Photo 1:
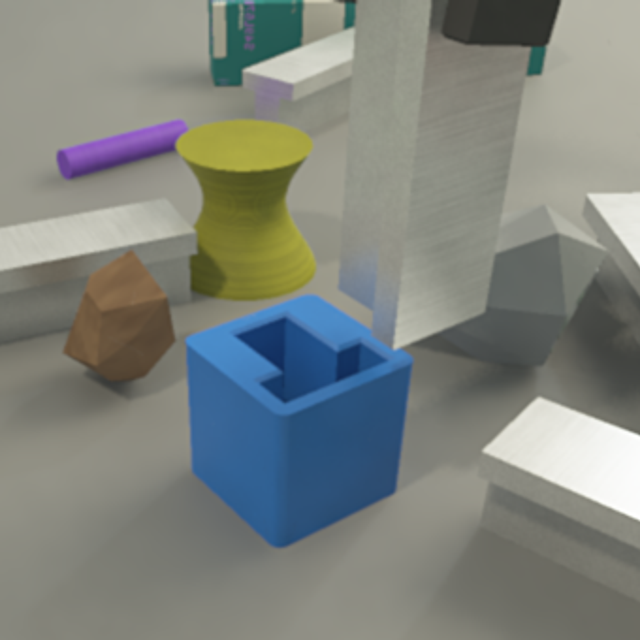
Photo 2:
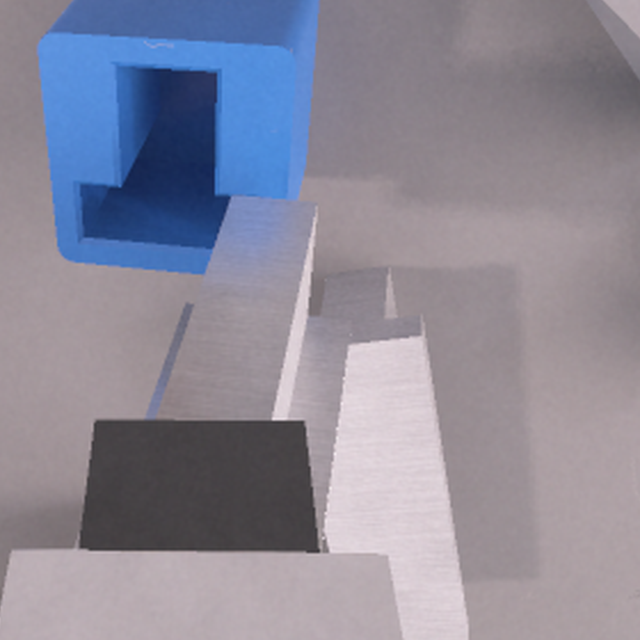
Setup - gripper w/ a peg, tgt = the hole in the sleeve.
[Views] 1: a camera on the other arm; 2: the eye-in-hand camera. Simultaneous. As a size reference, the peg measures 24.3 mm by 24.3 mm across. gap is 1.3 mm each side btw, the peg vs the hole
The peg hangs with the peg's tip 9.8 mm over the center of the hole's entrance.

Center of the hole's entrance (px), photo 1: (297, 349)
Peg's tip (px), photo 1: (398, 305)
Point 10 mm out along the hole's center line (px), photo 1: (299, 306)
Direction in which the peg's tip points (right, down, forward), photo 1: [0.00, 0.76, 0.65]
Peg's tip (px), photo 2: (269, 277)
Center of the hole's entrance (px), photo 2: (166, 164)
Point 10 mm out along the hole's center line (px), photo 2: (151, 197)
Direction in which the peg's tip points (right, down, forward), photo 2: [0.21, -0.66, 0.72]
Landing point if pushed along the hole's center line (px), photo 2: (278, 242)
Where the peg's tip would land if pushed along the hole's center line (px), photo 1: (393, 347)

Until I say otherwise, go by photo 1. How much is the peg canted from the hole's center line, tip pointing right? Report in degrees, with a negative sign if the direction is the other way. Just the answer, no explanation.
0

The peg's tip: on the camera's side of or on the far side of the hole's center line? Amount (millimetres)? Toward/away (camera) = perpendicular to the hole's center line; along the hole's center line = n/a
Far side, 3.2 mm

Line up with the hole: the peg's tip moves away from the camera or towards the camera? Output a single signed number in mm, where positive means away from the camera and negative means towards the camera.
-3.2

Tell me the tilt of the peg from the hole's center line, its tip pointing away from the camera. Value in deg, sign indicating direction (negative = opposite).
0

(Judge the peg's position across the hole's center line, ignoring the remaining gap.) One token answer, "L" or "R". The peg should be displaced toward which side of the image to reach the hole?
L

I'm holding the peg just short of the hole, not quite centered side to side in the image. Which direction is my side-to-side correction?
Leftward.
